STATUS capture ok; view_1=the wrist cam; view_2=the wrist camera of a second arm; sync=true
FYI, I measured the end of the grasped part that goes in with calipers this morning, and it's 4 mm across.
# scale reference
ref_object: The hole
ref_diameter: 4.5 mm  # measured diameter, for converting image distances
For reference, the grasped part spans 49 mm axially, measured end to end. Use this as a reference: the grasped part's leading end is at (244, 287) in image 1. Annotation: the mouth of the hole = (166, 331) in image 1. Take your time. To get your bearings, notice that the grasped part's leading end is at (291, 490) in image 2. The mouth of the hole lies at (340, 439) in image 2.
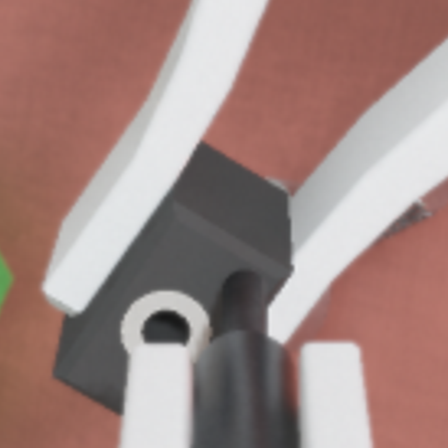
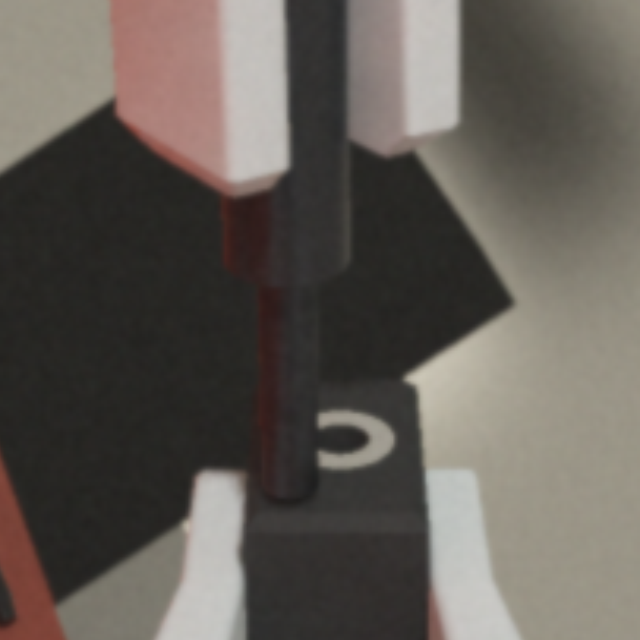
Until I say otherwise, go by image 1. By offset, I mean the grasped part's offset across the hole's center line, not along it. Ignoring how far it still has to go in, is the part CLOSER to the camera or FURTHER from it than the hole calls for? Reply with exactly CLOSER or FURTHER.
CLOSER
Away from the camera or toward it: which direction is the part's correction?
Away from the camera.
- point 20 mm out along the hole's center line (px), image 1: (157, 436)
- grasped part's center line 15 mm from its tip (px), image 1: (245, 360)
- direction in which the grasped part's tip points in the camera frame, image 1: [-0.03, -0.29, 0.96]
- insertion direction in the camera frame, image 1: [-0.03, -0.29, 0.96]
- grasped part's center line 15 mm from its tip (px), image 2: (287, 299)
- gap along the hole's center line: 0.4 mm
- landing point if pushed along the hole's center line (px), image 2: (291, 496)
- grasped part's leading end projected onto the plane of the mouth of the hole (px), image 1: (244, 285)
